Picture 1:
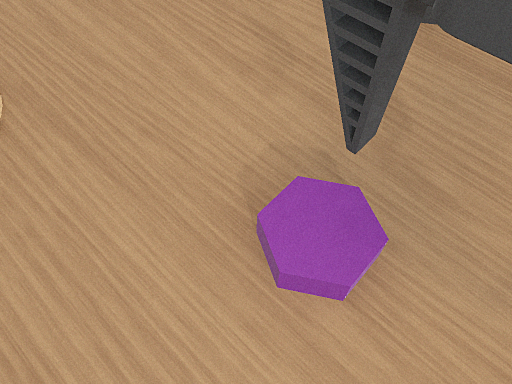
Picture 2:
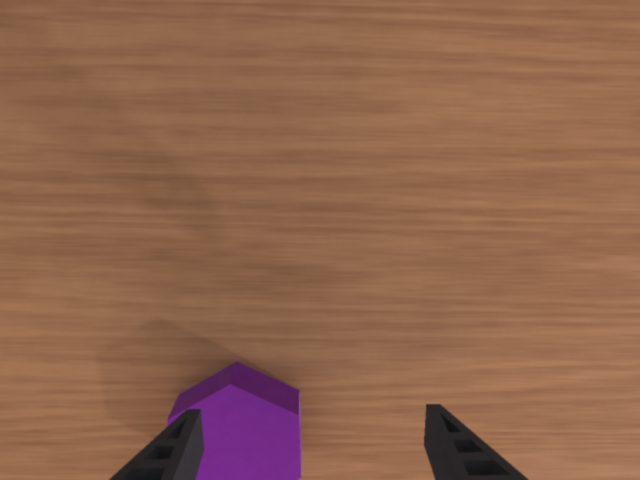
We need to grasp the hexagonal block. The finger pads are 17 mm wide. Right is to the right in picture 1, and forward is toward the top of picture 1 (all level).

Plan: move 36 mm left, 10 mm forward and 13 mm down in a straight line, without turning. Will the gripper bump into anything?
No
